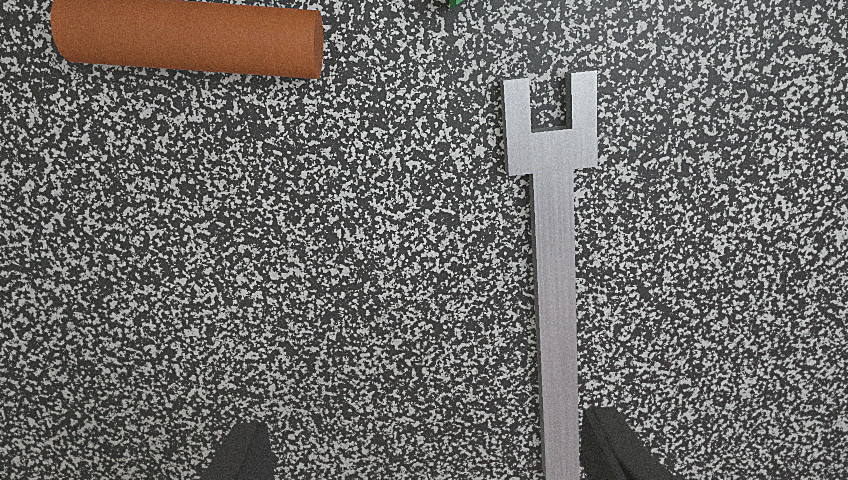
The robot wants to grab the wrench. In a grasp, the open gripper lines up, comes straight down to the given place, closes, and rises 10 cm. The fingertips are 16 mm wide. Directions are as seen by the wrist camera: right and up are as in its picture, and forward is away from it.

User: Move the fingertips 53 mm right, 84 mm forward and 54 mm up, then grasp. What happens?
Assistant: It's held firmly, and lifts cleanly.

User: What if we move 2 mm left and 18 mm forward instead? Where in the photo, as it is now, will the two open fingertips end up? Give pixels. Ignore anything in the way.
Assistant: (280, 425) and (557, 413)

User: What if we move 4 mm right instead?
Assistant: (285, 447) and (594, 433)
